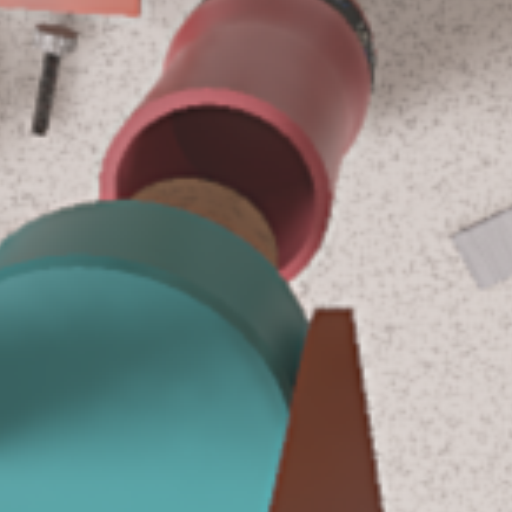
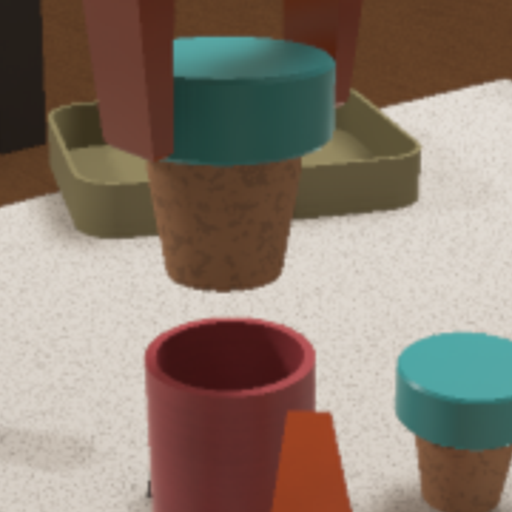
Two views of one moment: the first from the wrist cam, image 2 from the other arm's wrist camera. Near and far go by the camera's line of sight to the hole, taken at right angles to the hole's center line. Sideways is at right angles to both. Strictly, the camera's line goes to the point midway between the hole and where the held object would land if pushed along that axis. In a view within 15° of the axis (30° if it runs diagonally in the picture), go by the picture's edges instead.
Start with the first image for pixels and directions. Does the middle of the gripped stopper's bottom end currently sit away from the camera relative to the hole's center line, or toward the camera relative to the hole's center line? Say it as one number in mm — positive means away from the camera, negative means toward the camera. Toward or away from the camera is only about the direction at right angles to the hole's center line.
1.3

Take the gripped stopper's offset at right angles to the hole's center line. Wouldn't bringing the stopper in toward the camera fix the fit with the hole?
Yes

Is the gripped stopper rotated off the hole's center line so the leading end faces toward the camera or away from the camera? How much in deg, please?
toward, 3°

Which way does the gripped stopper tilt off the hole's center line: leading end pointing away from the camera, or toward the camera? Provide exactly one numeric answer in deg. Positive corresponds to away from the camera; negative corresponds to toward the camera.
-3
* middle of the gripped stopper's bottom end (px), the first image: (193,256)
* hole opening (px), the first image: (215,199)
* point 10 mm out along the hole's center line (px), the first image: (204,223)
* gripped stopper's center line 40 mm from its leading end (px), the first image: (117,407)
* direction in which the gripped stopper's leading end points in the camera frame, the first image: [0.01, -0.40, 0.92]
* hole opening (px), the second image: (229,354)
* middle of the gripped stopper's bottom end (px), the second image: (224,270)
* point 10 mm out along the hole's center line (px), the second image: (229,312)
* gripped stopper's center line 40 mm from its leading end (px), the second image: (224,84)
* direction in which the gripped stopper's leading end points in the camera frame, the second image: [-0.05, 0.93, 0.37]
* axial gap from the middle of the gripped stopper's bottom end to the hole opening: 19.3 mm
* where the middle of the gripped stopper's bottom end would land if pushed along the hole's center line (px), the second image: (225,352)
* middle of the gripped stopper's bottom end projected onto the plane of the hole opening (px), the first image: (215,207)

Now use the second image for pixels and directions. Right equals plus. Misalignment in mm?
-0.9 mm
